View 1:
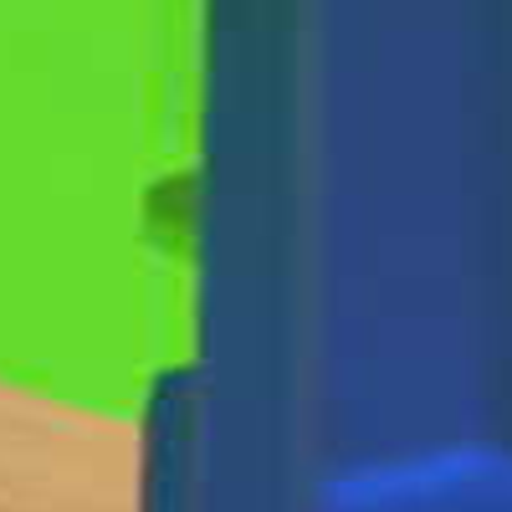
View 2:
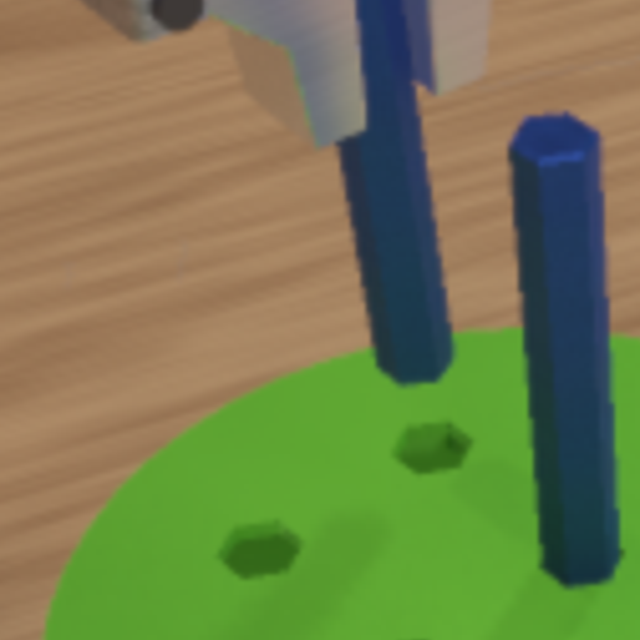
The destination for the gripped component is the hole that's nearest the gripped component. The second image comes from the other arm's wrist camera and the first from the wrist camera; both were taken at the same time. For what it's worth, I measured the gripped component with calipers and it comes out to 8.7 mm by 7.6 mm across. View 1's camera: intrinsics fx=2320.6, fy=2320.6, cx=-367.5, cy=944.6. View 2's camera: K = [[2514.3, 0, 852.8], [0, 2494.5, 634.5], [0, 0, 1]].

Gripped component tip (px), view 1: (215, 394)
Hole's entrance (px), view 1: (216, 215)
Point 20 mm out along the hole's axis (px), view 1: (209, 508)
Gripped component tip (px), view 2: (416, 365)
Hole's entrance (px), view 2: (432, 447)
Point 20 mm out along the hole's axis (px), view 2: (416, 310)
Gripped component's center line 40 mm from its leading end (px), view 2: (365, 53)
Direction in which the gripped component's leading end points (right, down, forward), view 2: [0.00, 0.70, 0.72]
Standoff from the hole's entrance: 11.9 mm
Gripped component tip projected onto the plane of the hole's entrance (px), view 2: (426, 445)
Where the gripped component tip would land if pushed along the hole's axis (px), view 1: (219, 224)

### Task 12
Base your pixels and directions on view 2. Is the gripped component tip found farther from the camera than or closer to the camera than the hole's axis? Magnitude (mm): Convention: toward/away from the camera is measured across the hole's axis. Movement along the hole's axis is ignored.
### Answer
Farther, 0.4 mm

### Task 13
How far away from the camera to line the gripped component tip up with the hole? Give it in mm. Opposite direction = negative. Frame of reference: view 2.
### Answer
-0.4

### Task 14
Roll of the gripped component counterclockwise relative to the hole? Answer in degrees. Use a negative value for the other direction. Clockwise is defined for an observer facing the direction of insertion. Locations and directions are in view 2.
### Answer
-2.6

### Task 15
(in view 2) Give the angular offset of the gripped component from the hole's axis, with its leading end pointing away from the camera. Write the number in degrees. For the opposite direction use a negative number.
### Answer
-1.0

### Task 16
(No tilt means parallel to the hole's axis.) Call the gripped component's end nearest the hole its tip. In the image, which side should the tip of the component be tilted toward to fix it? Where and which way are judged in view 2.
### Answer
Left

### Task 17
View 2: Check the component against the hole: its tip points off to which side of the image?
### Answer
Right
